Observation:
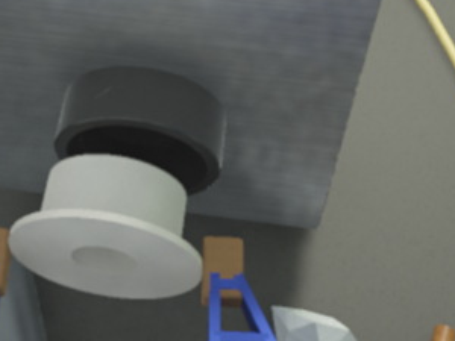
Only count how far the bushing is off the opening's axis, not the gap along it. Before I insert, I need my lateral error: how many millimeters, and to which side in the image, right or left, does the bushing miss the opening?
3.8 mm, left
